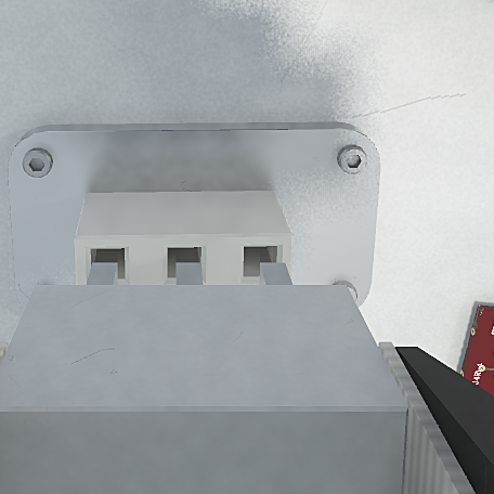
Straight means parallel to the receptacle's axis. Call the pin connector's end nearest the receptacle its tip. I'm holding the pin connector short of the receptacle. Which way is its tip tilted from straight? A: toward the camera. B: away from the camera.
B
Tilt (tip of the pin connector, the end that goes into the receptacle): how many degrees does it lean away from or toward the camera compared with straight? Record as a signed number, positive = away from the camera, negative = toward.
4.3°
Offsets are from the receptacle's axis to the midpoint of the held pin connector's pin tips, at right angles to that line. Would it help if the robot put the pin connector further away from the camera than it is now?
Yes
